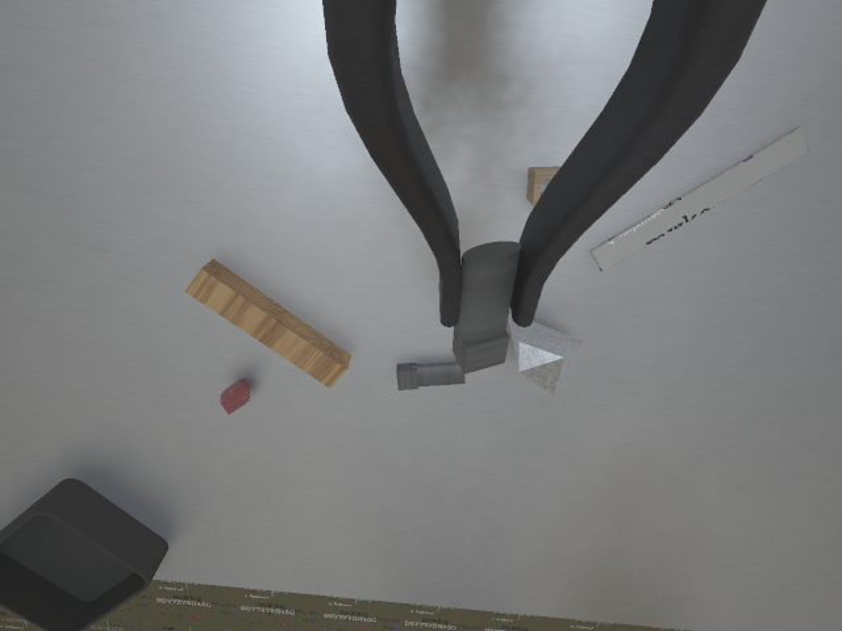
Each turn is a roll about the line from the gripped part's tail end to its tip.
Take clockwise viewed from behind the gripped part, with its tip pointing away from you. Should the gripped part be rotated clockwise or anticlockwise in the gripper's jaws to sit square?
Clockwise
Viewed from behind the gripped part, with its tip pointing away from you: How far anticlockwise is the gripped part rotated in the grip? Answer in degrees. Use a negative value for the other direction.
18.9
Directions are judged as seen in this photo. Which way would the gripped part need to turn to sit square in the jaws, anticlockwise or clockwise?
Clockwise
